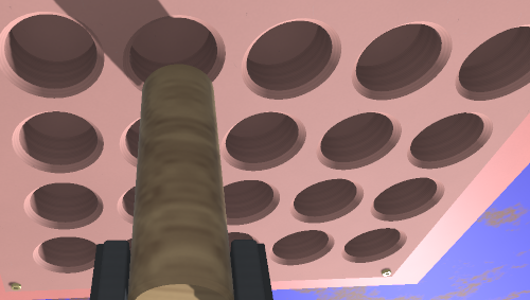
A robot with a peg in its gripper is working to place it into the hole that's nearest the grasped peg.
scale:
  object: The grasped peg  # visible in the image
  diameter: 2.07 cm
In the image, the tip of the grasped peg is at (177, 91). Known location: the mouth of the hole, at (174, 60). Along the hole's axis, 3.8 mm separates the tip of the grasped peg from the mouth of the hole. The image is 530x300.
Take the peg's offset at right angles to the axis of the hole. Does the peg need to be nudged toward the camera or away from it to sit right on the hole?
Toward it
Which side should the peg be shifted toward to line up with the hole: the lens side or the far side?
the lens side
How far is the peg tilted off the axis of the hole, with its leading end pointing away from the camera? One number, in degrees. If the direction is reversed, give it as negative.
2.9
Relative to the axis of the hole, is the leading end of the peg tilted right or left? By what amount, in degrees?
Right, 5.7°
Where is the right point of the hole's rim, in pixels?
(218, 51)
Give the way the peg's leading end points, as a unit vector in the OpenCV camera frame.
[0.02, -0.69, 0.72]
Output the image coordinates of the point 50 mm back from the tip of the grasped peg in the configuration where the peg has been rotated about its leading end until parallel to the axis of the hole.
(203, 239)
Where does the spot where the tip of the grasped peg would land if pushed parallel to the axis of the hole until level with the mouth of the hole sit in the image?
(176, 82)
